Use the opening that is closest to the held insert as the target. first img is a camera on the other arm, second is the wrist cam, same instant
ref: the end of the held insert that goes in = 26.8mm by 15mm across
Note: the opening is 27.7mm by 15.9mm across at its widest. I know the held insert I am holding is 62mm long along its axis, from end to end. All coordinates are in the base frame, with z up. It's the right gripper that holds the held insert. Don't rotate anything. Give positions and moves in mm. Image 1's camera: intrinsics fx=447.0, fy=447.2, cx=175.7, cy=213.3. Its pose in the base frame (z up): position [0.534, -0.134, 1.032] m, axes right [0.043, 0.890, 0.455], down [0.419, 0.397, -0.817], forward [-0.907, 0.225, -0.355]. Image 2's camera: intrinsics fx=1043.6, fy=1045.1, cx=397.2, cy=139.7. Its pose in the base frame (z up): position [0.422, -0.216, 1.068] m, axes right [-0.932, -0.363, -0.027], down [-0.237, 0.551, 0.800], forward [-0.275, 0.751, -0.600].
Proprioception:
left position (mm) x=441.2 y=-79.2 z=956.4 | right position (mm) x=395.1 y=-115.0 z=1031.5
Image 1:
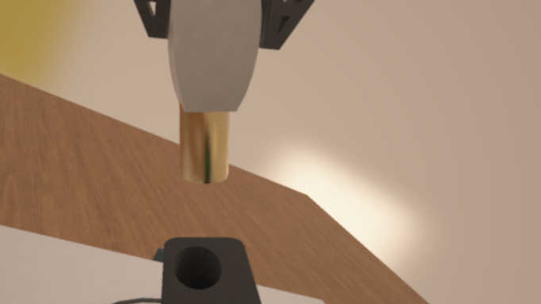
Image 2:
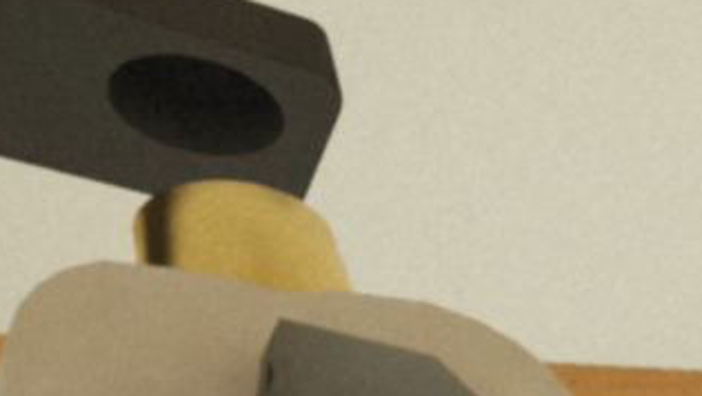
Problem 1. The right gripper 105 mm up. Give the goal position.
x=395.1 y=-115.0 z=1136.5

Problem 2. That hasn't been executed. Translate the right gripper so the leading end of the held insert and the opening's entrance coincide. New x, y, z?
x=401.4 y=-103.2 z=1004.3
